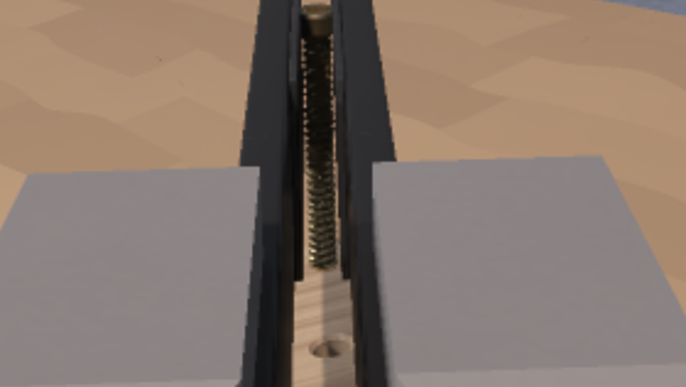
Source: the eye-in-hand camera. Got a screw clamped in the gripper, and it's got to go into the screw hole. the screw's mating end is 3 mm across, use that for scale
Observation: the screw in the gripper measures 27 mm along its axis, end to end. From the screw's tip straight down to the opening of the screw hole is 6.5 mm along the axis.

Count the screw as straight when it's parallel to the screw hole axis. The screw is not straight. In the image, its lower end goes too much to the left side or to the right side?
left

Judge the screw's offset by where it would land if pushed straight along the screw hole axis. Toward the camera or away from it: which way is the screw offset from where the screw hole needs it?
Away

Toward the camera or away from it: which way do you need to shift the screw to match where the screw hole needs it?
Toward

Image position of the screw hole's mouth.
(331, 345)

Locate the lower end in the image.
(323, 266)

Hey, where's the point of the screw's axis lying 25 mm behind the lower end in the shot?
(316, 28)

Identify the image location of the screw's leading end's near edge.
(324, 272)

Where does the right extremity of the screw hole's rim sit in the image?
(350, 342)

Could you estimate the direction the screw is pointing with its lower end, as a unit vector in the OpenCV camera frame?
[0.02, 0.99, 0.16]

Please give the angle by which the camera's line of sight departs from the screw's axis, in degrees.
64.8 deg

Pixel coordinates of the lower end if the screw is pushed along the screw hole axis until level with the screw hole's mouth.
(333, 325)
